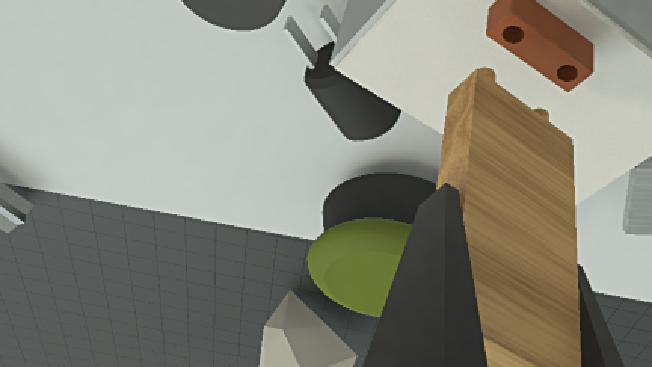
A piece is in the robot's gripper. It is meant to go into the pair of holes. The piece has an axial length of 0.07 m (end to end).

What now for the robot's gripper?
Swing the piece's tail end 4° further from the camera, pivoting on its tip. Shift the piece 5.6 mm to the right and 5.0 mm nearer to the camera. Then slide it straight in.
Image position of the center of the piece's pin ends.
(512, 94)
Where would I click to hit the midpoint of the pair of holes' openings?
(540, 54)
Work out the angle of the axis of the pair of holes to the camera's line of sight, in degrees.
40
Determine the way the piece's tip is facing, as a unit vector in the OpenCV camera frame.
[0.04, -0.72, 0.69]
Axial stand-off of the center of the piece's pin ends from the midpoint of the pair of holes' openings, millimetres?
8.2 mm
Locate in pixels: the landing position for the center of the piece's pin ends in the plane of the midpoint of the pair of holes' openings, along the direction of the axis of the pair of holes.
(514, 70)
